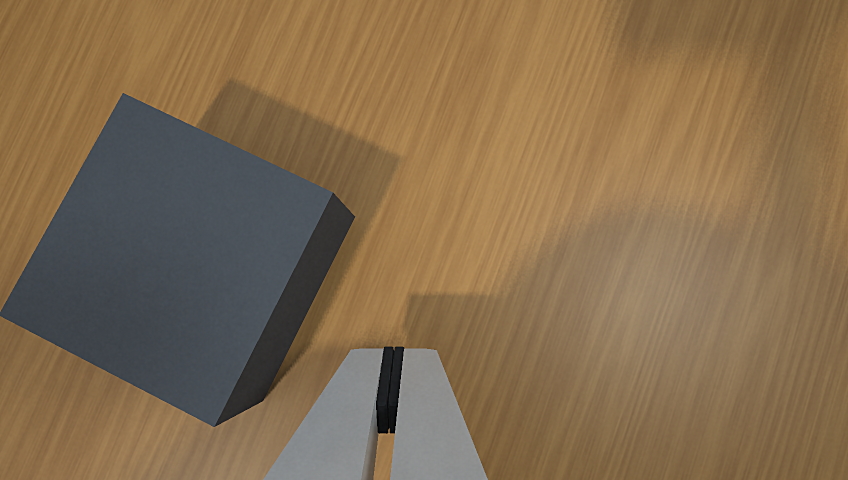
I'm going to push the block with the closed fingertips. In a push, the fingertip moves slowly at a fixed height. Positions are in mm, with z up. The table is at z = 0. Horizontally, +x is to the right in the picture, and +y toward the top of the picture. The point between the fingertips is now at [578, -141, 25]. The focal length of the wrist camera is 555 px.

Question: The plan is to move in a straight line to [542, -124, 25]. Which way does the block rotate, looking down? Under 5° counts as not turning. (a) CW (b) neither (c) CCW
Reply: b
